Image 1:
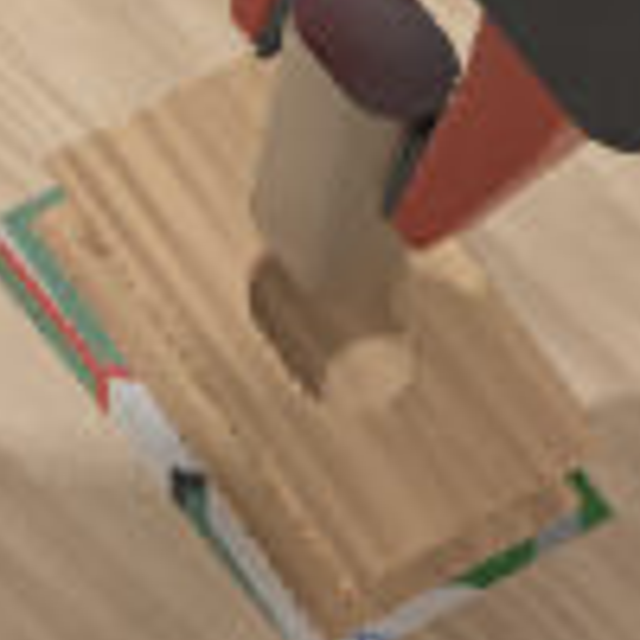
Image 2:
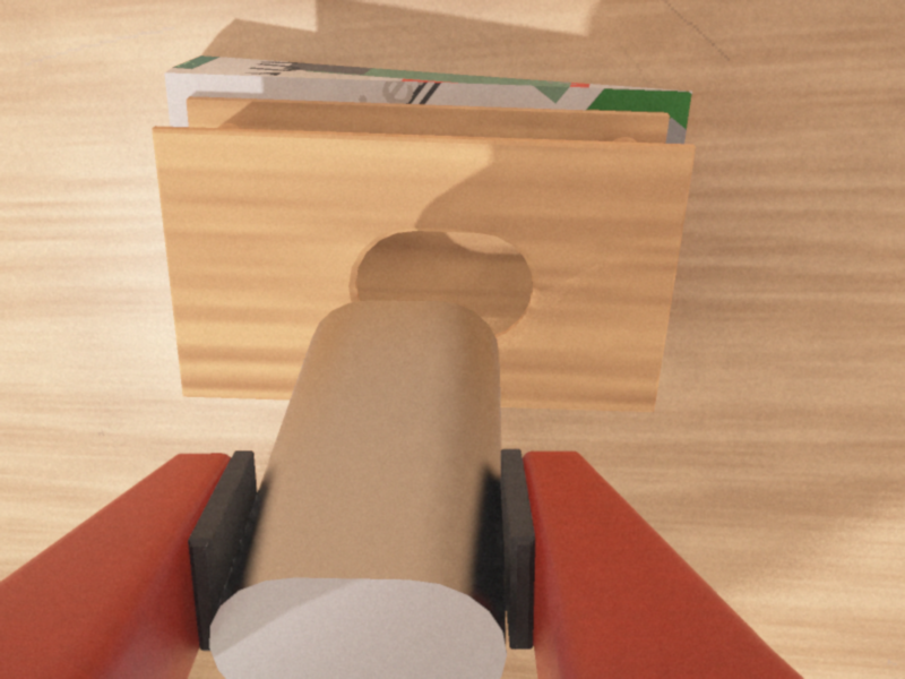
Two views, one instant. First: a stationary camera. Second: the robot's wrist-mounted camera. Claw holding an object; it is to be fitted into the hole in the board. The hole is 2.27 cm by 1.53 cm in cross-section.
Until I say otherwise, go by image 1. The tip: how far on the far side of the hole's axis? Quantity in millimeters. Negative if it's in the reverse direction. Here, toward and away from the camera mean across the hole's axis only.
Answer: 2.2

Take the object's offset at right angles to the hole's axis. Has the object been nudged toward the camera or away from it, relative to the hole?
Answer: Away from it

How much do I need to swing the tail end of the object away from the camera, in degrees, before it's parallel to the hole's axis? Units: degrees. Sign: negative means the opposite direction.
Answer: 0

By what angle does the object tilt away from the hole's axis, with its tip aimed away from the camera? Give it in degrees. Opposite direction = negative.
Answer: 0

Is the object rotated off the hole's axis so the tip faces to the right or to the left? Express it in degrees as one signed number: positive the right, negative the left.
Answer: 2

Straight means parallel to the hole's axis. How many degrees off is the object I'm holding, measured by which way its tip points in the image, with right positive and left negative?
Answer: 2°

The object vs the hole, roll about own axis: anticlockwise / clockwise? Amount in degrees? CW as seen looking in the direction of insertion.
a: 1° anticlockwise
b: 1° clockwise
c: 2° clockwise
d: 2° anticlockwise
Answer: d

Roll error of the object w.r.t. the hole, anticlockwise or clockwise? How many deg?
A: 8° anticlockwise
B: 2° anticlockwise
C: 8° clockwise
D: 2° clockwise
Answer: B
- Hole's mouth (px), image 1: [332, 322]
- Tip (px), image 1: [328, 230]
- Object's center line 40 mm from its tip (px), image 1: [371, 50]
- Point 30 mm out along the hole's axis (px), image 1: [372, 199]
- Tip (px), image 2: [404, 355]
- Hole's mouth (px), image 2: [444, 290]
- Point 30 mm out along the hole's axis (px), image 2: [440, 416]
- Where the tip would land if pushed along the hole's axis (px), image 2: [411, 294]
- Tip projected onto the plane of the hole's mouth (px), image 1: [307, 297]

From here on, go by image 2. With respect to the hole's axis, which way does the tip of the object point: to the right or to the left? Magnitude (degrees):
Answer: Right, 1°

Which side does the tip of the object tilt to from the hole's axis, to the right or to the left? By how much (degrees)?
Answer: Right, 1°
